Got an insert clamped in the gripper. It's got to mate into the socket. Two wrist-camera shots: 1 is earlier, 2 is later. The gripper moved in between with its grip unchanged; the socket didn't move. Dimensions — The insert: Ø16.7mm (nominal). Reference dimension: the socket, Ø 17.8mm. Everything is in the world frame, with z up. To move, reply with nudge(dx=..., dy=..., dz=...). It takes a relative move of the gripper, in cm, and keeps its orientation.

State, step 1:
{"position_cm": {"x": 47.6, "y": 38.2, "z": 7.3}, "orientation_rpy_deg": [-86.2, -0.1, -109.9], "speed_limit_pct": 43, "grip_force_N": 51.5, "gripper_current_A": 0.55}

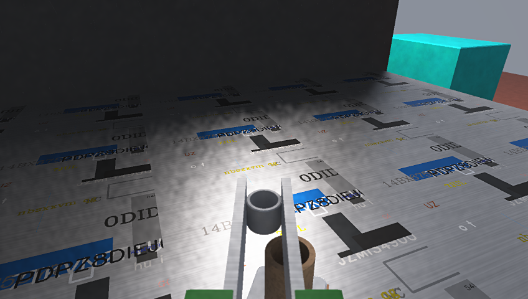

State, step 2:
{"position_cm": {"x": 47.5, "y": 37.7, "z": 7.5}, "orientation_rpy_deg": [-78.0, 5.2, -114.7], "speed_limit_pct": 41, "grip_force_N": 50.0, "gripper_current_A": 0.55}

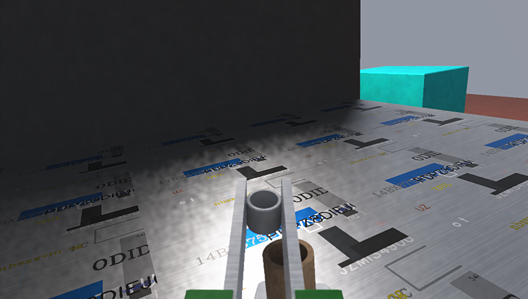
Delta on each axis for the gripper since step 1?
{"x": -0.1, "y": -0.5, "z": 0.2}

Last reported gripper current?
0.55 A

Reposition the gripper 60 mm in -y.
nudge(dx=0.0, dy=-6.0, dz=0.0)
